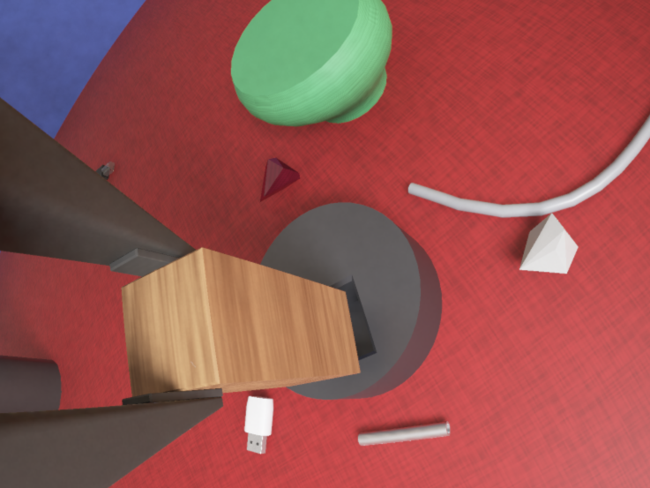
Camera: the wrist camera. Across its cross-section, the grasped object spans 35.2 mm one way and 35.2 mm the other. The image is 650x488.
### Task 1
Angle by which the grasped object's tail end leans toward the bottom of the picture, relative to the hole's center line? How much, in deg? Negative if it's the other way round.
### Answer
2

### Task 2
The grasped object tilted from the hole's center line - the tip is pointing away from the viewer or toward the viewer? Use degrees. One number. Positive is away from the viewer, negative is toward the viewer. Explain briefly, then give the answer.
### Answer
If it were straight, the grasped object would be seen about 34° from end-on
It's seen about 28° from end-on
Its tail end leans 34 - 28 = 6° toward the viewer, so its tip points away from the viewer
Answer: 6

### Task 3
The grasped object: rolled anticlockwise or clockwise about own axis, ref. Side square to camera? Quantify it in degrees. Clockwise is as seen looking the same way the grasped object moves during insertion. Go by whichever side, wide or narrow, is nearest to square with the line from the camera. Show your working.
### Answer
Across its tip, its midline runs from (311, 303) to (324, 378)
Square to the camera, that would run from (320, 302) to (314, 378)
So it's rolled about 16° anticlockwise
Answer: anticlockwise, 16°

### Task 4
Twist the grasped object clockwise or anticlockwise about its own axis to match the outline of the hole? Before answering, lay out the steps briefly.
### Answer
Across its tip, its midline runs from (311, 303) to (324, 378)
Matched to the hole, that would run from (306, 305) to (329, 376)
So it's rolled about 9° clockwise
Answer: anticlockwise

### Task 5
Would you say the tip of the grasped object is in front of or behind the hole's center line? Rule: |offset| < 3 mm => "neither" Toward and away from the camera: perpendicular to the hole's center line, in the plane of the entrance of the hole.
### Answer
in front

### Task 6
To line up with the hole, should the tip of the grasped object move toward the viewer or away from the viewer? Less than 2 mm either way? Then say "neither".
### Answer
away
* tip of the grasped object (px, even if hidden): (317, 340)
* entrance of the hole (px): (329, 328)
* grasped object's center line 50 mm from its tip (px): (249, 335)
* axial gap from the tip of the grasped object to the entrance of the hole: 16.5 mm
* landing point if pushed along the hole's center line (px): (337, 344)
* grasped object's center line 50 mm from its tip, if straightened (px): (238, 326)
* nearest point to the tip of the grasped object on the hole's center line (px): (310, 324)
